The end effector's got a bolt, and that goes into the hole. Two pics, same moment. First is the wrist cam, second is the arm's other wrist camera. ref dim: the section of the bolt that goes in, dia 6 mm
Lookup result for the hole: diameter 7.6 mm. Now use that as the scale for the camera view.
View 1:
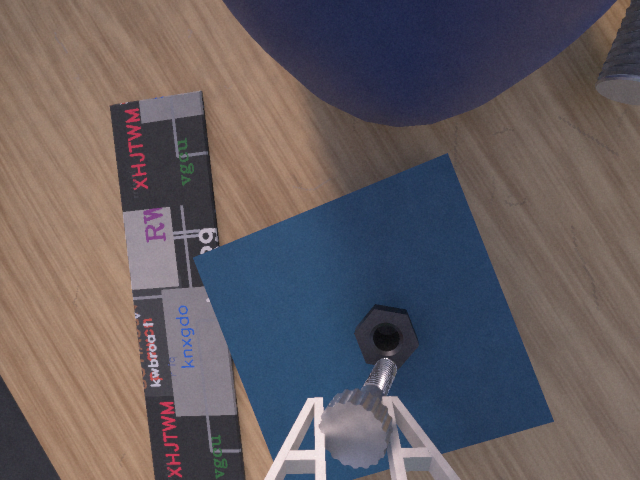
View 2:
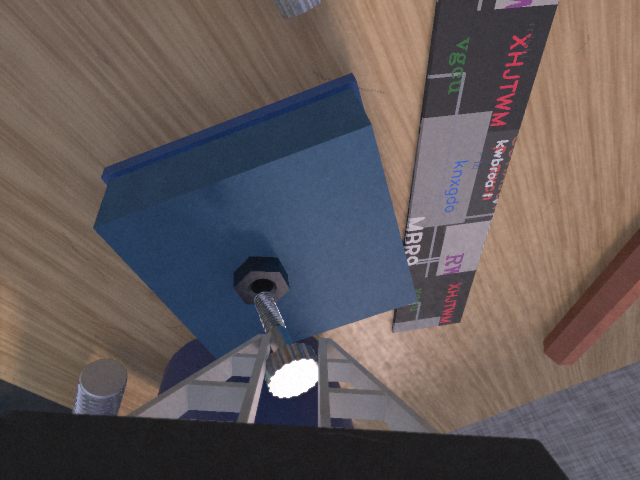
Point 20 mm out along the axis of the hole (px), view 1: (385, 363)
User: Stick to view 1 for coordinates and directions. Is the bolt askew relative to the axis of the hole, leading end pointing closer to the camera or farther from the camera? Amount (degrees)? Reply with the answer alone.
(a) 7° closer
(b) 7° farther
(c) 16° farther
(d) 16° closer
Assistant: a
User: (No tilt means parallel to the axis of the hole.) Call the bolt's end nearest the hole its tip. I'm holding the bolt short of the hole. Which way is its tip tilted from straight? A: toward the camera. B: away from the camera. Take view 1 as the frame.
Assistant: A
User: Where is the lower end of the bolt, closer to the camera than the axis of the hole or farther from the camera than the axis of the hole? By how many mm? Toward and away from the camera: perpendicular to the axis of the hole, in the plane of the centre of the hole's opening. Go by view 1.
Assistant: Farther, 5.2 mm
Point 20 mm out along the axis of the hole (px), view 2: (266, 339)
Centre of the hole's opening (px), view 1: (386, 339)
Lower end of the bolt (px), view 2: (262, 298)
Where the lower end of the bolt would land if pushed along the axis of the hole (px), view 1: (387, 357)
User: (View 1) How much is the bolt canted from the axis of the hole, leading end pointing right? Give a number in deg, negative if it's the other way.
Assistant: 12
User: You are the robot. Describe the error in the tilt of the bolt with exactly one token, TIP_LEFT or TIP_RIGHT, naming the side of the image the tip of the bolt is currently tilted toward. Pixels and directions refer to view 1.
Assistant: TIP_RIGHT
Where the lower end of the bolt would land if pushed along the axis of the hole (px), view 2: (261, 277)
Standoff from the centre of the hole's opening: 8.6 mm
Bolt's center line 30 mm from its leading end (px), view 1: (353, 432)
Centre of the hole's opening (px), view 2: (262, 288)
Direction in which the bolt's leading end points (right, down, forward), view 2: [-0.37, -0.55, 0.75]
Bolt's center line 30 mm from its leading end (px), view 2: (294, 375)
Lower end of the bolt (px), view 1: (386, 368)
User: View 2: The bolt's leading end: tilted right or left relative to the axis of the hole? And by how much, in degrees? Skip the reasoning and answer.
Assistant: Left, 12°
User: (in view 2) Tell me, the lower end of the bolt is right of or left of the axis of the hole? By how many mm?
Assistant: Left, 0.1 mm
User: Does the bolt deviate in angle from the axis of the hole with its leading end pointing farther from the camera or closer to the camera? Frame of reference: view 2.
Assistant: Farther
